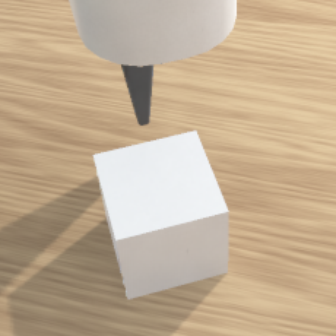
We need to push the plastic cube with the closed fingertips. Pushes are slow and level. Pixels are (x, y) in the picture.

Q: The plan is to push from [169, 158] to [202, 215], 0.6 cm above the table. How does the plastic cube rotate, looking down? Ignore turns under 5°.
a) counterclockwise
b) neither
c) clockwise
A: c
